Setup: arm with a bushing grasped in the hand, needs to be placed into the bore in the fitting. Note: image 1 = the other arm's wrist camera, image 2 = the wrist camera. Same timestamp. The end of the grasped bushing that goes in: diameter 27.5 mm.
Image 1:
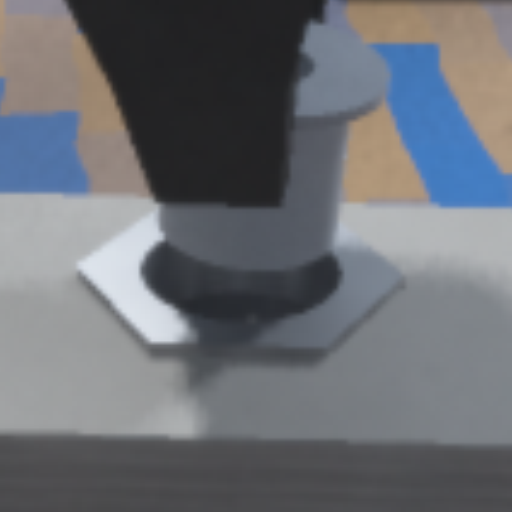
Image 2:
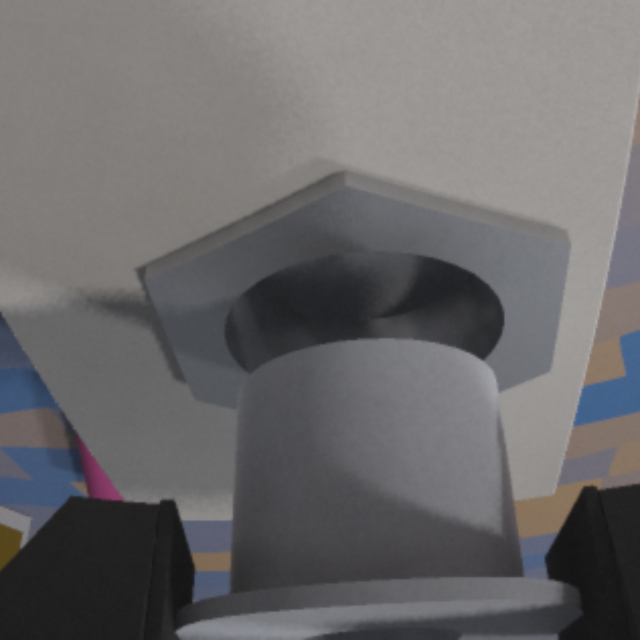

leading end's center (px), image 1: (247, 225)
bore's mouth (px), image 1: (241, 269)
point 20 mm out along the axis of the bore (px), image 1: (244, 153)
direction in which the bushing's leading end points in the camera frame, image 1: [-0.11, 0.85, 0.52]
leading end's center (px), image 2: (367, 400)
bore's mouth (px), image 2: (365, 337)
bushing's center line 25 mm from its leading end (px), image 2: (378, 621)
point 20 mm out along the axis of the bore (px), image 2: (373, 497)
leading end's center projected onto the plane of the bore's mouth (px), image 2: (364, 341)
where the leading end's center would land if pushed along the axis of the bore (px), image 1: (246, 270)
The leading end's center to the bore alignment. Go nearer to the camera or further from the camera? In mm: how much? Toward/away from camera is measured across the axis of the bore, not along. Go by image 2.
nearer, 0.7 mm
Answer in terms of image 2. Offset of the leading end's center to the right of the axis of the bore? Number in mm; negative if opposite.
-0.1
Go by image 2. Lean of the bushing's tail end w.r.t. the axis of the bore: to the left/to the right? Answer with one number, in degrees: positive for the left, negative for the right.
0
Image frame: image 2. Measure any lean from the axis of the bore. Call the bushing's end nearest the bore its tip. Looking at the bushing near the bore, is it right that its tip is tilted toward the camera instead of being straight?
Yes
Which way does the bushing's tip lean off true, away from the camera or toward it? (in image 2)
Toward
